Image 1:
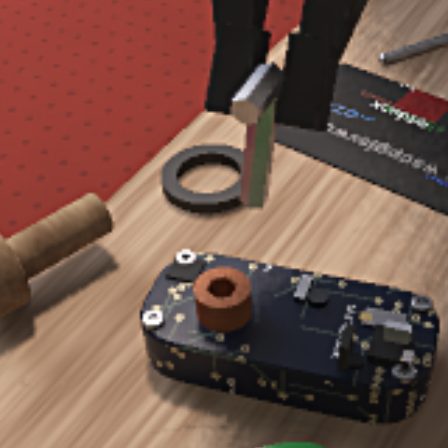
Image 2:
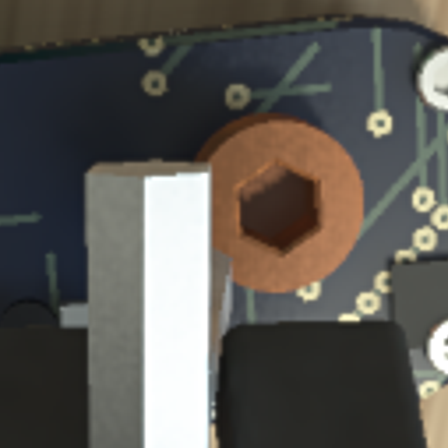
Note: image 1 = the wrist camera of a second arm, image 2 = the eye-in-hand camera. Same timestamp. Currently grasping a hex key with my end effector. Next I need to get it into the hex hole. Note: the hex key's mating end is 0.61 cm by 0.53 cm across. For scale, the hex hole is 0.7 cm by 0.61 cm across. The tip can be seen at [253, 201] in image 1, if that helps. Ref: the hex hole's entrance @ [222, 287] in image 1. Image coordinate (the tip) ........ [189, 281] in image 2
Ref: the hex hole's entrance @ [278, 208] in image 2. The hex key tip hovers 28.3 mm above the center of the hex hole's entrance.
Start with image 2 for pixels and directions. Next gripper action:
Swing the hex key's rear end 7° right, pivoting on its tip. Turn it 5° counterclockwise, as seen from its rear end. Move the hex key 9 mm right and 1 mm toward the top of the picture. Then guide it straight in.
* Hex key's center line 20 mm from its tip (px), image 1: [261, 126]
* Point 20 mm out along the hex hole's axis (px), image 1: [216, 223]
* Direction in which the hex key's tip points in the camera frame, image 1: [-0.07, 0.74, 0.66]
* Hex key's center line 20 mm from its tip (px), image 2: [166, 352]
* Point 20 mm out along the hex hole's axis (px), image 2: [313, 247]
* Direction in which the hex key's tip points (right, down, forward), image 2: [0.14, -0.29, 0.95]
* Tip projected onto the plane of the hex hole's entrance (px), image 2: [166, 218]
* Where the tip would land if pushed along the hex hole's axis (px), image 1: [258, 294]
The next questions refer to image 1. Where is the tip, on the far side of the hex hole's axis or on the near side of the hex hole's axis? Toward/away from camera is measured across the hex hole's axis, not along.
Near side
